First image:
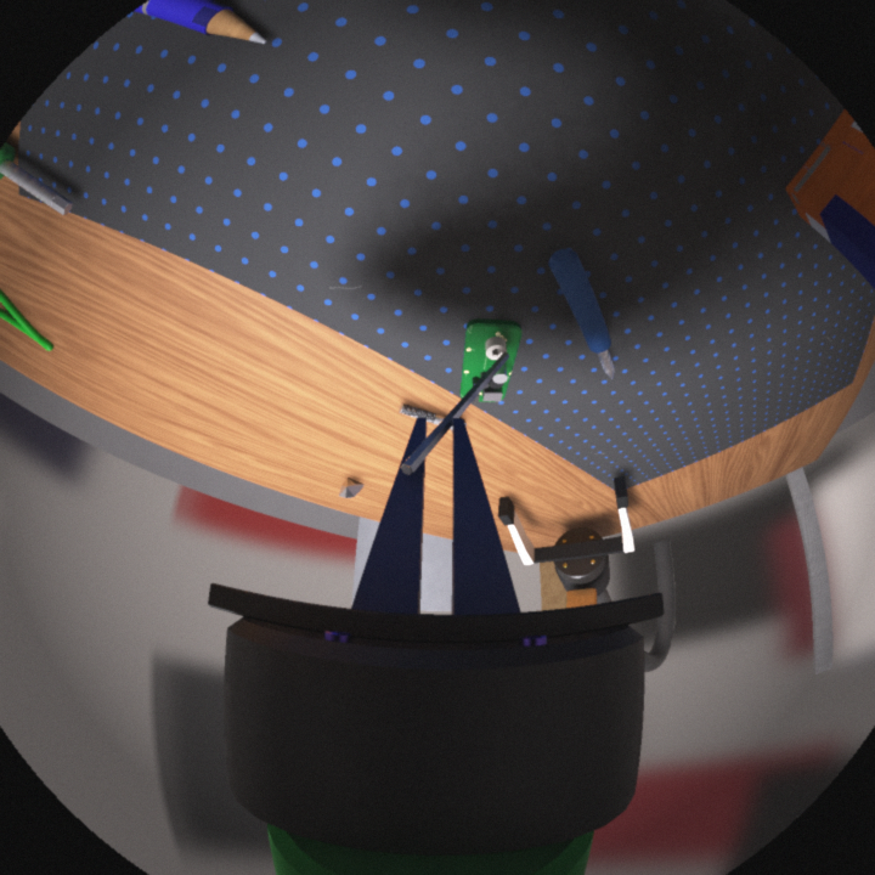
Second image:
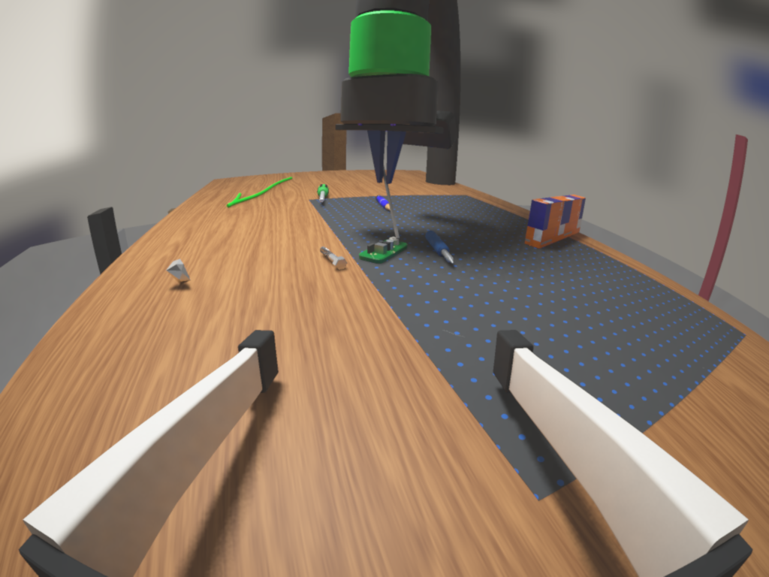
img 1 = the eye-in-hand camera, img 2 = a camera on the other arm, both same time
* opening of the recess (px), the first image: x=496, y=352
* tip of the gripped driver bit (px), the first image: x=505, y=355
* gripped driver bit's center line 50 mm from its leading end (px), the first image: x=456, y=412
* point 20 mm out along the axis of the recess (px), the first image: x=501, y=390
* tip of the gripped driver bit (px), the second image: x=397, y=238
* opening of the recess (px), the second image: x=394, y=238
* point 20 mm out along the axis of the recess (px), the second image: x=395, y=217
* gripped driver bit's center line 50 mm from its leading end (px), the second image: x=387, y=189
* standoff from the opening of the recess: 0.9 mm
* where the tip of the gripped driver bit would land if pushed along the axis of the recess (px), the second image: x=397, y=239
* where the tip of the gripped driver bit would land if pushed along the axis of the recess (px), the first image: x=505, y=353
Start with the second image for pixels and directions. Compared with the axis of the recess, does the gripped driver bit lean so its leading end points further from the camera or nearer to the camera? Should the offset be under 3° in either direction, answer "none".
nearer
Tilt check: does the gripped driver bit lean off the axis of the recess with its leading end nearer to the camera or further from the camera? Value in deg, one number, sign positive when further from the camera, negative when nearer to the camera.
-31.4
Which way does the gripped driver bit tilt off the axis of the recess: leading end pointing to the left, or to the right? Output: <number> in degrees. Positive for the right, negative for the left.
13.8
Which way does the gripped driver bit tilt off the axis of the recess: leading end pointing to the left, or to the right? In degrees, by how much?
right, 13.8°
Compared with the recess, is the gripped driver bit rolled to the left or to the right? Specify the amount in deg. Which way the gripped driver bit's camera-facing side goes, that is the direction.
Can't tell exactly from this view: somewhere between 22.0° left and 25.0° right. A closer look or another angle would help.
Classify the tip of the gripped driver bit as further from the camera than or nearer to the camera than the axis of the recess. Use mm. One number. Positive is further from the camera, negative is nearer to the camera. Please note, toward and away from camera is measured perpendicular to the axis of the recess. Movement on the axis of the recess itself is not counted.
-2.2
